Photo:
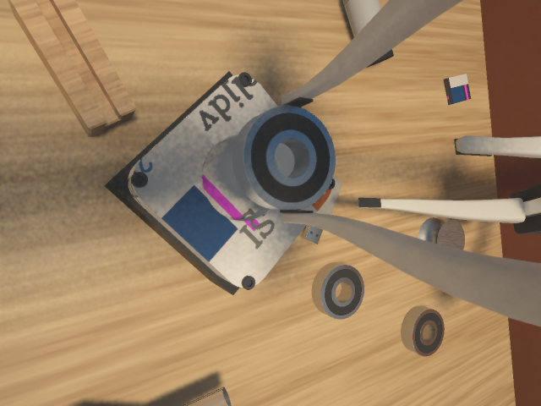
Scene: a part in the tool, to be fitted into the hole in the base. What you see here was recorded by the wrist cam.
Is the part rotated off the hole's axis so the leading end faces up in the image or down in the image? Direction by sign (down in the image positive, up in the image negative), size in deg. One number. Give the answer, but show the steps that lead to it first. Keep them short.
Leading end at (278, 161)
10 mm back along its center line: (289, 158)
If it were straight, that would be at (290, 158)
The difference has a component of 0.2 px down in the image
At about 2.61 px/mm, that's 0.2 / 2.61 = 0.1 mm
Its back end leans asin(0.1 / 10) = 1° that way, so its leading end points up in the image
Answer: -1
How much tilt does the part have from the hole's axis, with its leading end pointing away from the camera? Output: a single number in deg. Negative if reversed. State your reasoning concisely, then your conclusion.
If it were straight, the part would be seen about 29° from end-on
It's seen about 26° from end-on
Its back end leans 29 - 26 = 3° closer to the camera, so its leading end points farther from the camera
Answer: 3
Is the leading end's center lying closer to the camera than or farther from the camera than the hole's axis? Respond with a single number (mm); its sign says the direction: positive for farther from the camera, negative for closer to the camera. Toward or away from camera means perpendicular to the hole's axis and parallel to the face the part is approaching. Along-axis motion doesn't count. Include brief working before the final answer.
Leading end at (278, 161), hole at (244, 178)
Gap along the axis ≈ 30.3 mm
Pushed straight in, it lands at (248, 167)
Its miss has a component of 6.8 px farther from the camera
Scale that way ≈ 1.89 px/mm
Offset = 6.8 / 1.89 = 3.6 mm
Answer: 3.6
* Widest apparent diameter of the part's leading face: 98 px
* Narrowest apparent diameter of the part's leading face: 87 px
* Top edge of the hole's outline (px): (235, 136)
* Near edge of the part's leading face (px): (233, 169)
